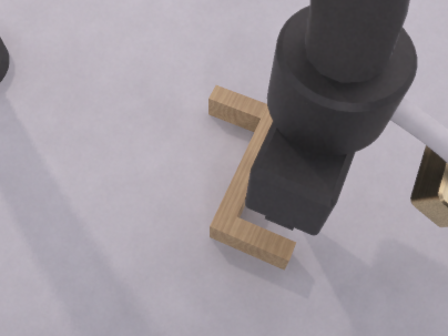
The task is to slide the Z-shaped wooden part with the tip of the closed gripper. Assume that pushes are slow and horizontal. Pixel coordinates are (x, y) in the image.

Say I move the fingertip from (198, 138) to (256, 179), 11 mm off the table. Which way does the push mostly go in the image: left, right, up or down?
right

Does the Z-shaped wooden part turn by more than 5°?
No.
